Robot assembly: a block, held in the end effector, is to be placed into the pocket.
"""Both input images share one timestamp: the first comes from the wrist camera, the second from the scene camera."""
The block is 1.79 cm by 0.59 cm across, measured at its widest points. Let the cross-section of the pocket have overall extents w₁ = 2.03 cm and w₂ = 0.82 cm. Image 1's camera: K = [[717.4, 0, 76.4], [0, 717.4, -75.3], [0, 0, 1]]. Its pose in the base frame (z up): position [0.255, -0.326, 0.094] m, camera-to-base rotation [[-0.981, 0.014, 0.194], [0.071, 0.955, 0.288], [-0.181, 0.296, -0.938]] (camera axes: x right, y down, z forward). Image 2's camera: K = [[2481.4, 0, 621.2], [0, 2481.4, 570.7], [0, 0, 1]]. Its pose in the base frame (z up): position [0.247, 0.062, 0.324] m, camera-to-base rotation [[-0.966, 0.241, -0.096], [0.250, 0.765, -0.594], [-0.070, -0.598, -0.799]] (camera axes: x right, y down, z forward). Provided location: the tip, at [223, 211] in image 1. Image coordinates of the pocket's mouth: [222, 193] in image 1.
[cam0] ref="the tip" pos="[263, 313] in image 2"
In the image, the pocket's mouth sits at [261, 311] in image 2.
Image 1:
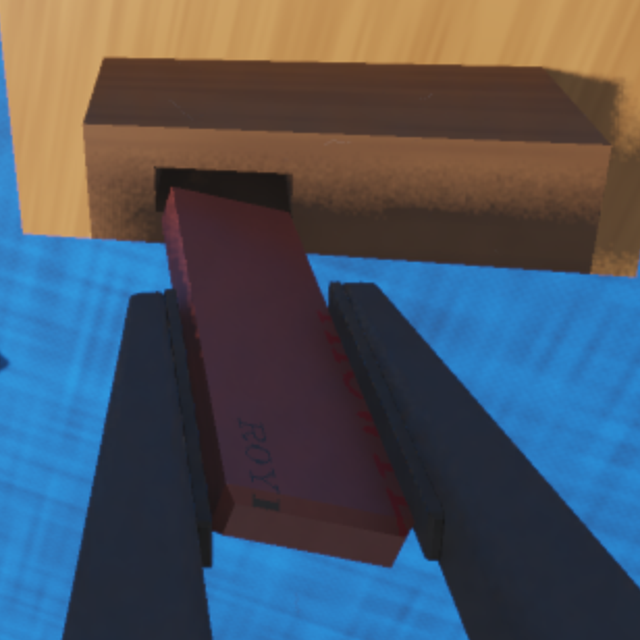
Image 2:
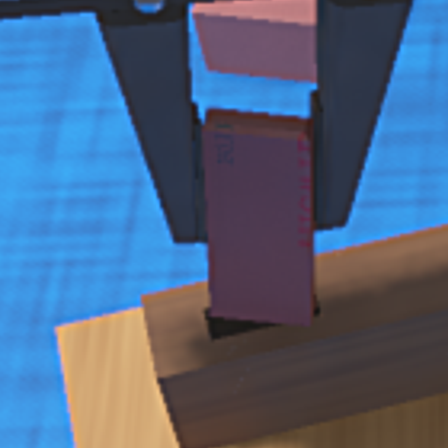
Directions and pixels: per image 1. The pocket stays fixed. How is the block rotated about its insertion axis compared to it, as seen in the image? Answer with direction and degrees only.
clockwise 18 degrees
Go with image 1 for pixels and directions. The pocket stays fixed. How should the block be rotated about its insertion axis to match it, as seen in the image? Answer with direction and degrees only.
counterclockwise 18 degrees
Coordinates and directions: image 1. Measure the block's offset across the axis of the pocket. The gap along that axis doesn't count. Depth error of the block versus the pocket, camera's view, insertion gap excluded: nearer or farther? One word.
farther
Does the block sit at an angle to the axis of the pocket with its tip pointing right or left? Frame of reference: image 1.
Left
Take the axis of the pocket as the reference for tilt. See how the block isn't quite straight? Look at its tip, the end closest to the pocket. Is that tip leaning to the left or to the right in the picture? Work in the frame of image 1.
Left
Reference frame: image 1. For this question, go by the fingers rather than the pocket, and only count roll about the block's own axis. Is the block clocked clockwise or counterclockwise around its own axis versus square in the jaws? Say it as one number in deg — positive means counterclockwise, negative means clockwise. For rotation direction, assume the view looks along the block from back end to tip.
-18
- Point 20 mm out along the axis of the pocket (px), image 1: [224, 297]
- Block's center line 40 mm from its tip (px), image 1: [300, 486]
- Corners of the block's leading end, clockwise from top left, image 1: [175, 189], [279, 212], [271, 233], [168, 211]
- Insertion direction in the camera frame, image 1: [0.18, -0.30, 0.94]
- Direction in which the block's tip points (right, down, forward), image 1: [0.01, -0.27, 0.96]
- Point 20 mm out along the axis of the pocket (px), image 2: [240, 233]
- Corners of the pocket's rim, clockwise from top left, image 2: [203, 308], [313, 282], [321, 314], [209, 341]
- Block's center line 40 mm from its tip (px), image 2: [258, 140]
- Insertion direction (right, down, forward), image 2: [0.07, 0.60, 0.80]
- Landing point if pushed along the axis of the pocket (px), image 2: [264, 319]
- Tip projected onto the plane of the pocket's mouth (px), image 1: [223, 205]
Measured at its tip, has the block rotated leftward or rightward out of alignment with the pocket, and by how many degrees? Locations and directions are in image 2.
Leftward, 10°
